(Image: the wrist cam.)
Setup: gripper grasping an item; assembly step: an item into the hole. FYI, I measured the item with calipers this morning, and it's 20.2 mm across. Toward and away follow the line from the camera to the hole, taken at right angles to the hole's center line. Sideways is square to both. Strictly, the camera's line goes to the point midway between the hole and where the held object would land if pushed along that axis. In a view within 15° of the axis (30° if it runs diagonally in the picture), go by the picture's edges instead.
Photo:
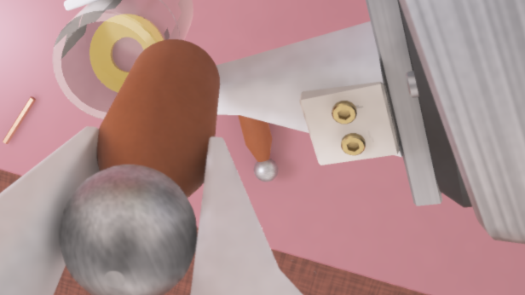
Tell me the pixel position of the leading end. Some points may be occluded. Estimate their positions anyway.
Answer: [175, 82]
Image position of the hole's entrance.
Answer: [108, 69]
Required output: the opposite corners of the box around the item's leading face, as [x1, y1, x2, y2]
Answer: [133, 40, 217, 120]
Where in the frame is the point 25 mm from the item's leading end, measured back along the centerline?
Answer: [160, 130]
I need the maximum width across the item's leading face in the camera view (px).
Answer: 85
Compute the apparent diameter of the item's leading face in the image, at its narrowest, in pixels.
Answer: 79
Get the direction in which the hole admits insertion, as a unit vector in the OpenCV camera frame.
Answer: [0.18, -0.48, 0.86]
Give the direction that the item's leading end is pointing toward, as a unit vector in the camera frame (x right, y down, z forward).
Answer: [0.14, -0.43, 0.89]
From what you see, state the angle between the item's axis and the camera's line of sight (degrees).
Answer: 22
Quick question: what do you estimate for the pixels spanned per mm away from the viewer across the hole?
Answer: 3.8
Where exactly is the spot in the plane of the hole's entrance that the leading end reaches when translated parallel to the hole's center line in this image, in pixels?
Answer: [177, 76]
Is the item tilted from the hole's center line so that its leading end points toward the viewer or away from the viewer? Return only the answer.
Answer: Away
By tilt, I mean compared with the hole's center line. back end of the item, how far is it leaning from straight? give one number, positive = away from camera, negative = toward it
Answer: -4°
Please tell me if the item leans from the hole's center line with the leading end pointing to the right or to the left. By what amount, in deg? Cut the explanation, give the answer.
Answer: 1° left
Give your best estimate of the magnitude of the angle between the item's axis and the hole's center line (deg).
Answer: 4
